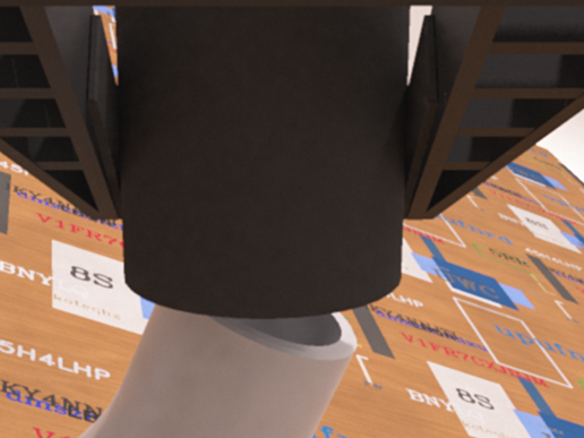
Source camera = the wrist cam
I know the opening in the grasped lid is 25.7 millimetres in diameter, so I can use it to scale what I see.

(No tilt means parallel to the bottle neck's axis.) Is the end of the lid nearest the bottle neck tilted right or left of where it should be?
right
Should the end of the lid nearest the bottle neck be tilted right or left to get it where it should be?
left
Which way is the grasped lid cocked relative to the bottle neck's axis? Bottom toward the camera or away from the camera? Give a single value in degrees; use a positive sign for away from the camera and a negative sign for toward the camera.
-1
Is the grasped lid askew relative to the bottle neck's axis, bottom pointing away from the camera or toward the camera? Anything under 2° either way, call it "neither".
neither
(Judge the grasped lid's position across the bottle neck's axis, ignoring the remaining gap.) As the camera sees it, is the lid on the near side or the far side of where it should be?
the near side
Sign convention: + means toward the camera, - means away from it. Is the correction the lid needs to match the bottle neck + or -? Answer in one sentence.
The correction is -.
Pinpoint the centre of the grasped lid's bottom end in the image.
[262, 276]
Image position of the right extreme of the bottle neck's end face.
[354, 341]
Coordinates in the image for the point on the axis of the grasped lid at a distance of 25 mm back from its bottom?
[262, 42]
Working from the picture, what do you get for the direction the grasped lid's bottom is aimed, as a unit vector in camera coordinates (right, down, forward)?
[0.00, 0.96, 0.29]
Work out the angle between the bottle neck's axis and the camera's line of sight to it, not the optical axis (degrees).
70°
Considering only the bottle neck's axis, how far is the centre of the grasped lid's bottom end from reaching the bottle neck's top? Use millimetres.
6.0 mm
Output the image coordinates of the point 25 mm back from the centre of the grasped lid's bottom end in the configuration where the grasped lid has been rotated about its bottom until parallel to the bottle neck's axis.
[358, 65]
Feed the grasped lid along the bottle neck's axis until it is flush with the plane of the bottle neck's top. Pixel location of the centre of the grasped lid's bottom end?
[241, 323]
